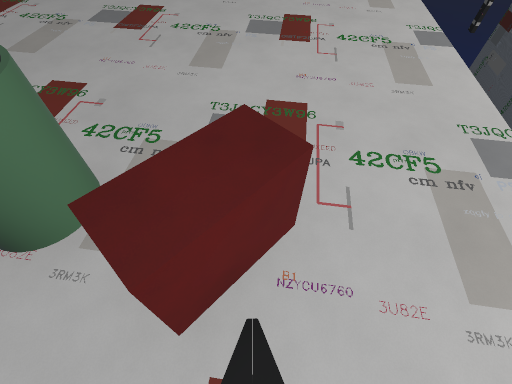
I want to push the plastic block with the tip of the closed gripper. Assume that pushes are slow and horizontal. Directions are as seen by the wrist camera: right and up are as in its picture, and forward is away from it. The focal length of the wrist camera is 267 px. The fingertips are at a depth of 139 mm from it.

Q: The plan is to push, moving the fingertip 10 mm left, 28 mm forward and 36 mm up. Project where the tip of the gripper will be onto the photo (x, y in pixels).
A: (236, 242)

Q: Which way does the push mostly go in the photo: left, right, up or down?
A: up

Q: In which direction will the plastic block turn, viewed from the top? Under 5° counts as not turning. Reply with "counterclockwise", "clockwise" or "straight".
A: counterclockwise

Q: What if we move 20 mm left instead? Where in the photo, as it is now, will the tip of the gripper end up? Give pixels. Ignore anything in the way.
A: (214, 322)

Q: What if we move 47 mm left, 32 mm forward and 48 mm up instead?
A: (179, 223)

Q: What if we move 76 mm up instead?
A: (252, 176)
